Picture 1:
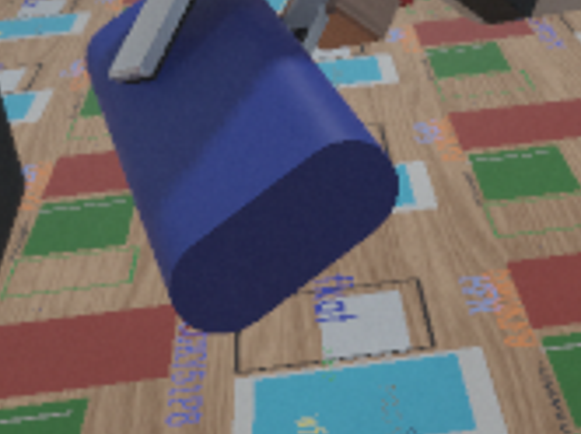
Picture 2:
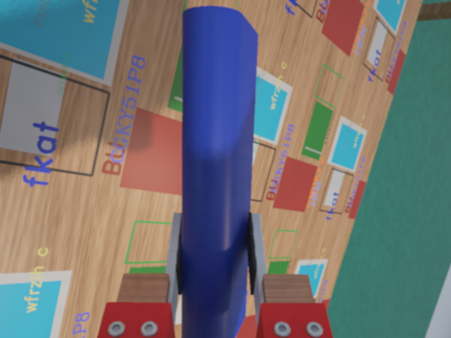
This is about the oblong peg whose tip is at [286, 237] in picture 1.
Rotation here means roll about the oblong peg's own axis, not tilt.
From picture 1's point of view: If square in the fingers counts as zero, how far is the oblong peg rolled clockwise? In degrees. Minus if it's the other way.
17.4
